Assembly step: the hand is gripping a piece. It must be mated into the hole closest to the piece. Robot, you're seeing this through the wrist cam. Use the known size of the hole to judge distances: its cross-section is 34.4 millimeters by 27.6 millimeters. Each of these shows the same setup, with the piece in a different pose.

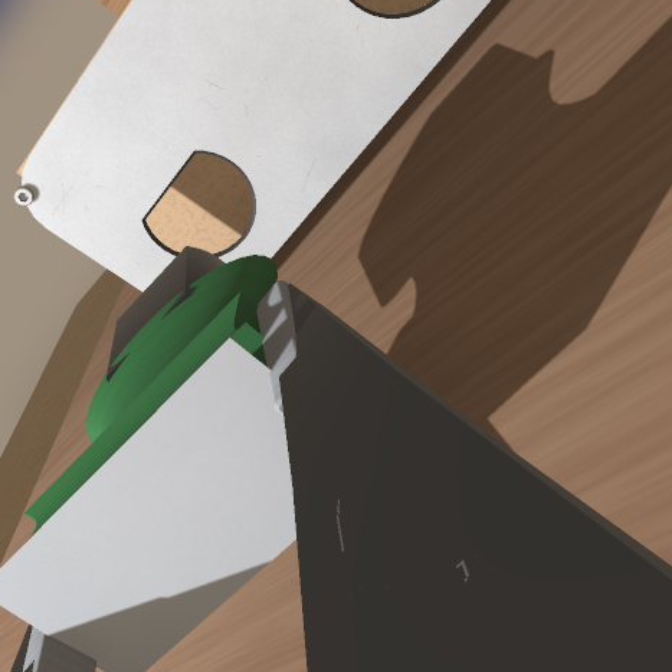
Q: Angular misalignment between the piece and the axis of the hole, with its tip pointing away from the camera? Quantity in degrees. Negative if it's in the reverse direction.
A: 3
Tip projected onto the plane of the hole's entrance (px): (191, 213)

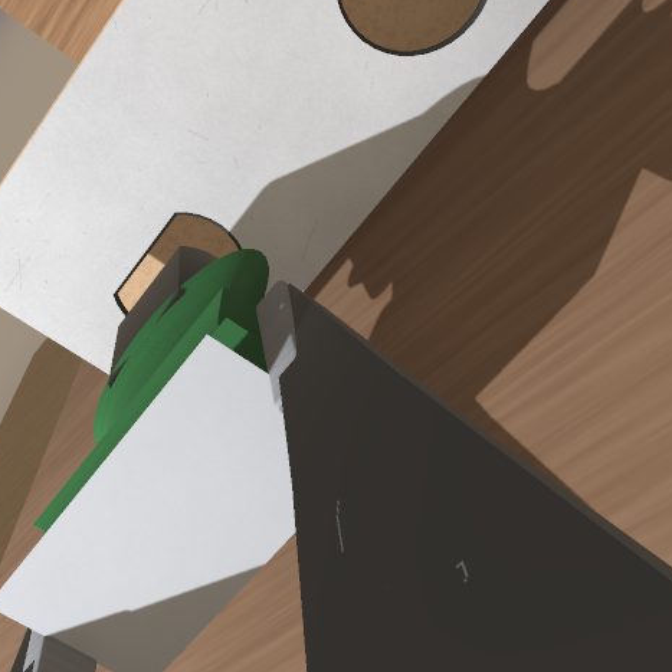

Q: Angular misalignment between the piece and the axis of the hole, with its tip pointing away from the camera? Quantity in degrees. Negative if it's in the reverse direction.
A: 0
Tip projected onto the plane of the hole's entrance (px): (179, 278)

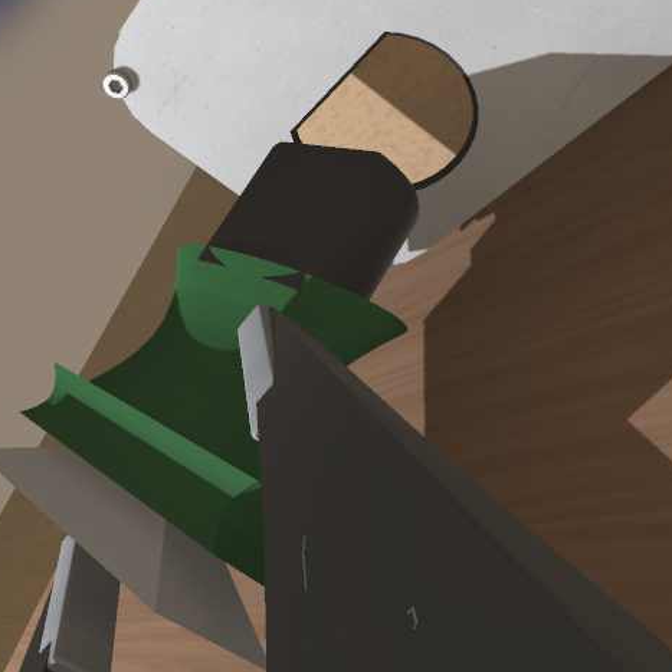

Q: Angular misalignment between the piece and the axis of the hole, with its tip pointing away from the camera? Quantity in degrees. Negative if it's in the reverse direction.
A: -29
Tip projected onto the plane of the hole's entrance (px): (353, 145)

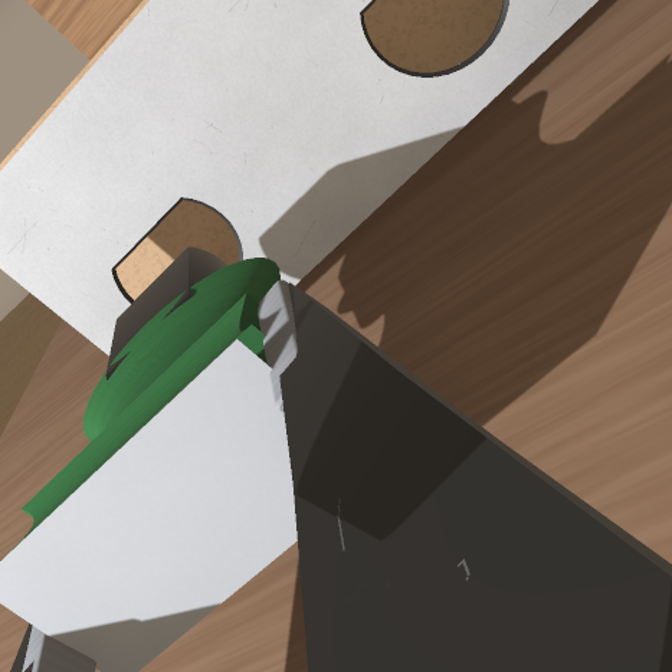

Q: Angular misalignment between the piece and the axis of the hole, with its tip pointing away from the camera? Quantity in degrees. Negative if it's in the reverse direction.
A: 0
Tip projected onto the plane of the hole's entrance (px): (180, 263)

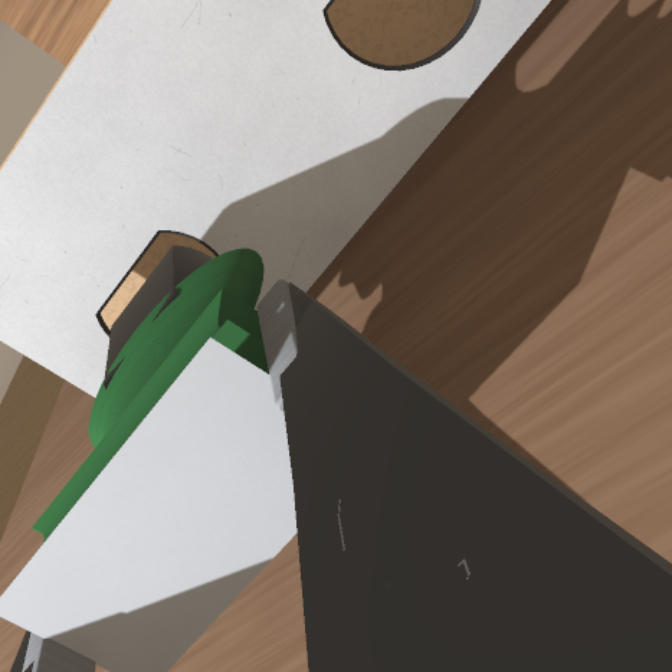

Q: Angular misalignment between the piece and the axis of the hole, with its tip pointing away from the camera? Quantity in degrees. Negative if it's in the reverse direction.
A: 0
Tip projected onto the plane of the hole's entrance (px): (172, 287)

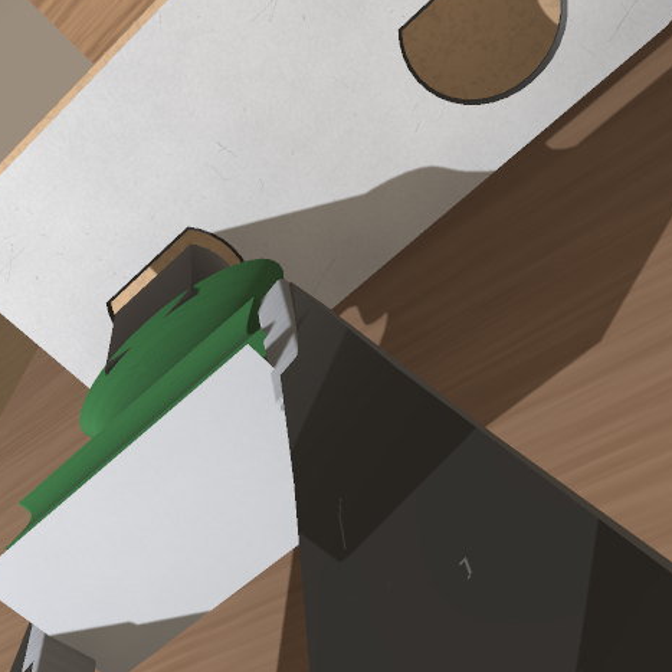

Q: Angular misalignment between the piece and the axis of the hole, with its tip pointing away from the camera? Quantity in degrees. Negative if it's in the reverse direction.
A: 0
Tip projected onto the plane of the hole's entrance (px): (178, 296)

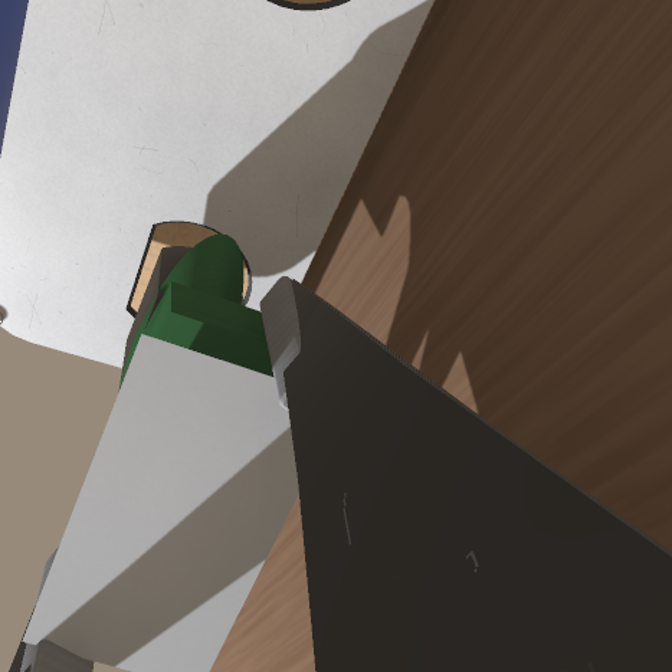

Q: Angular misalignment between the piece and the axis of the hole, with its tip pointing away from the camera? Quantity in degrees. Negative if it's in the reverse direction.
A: 14
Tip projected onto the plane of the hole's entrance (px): (183, 274)
